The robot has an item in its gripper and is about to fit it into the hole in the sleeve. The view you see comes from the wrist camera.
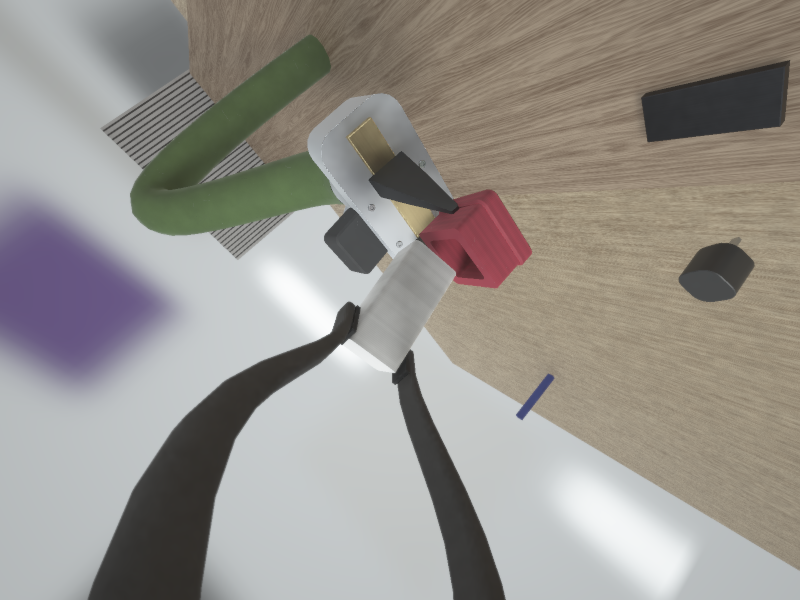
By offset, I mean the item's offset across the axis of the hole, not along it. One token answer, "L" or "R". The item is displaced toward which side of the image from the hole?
L

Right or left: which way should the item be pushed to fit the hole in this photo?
It should be pushed to the right.

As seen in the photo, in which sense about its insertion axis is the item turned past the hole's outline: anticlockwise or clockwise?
anticlockwise

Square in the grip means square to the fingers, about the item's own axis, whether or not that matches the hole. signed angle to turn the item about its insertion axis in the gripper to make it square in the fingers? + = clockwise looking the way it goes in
+5°

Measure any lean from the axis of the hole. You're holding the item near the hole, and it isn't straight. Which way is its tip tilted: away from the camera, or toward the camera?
away

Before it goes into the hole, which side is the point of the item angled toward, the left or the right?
It's angled toward the left.
